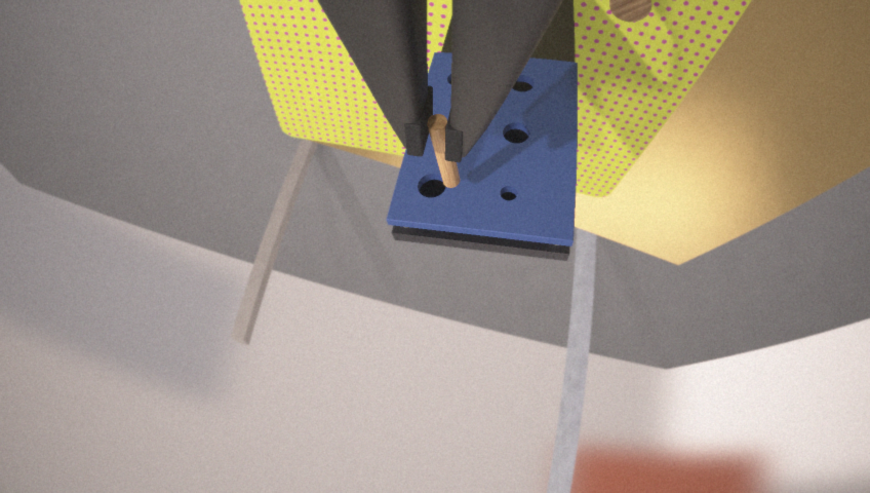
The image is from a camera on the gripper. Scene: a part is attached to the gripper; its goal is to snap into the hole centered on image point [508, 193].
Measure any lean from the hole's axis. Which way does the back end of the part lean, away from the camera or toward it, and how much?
Toward the camera, 2 degrees.
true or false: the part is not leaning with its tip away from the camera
false
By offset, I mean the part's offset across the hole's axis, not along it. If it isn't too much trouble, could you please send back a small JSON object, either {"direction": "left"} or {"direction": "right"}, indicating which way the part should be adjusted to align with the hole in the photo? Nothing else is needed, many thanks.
{"direction": "right"}
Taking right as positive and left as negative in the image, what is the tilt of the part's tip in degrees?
2°
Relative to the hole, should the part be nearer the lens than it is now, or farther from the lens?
Nearer
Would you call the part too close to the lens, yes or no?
No
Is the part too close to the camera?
No.
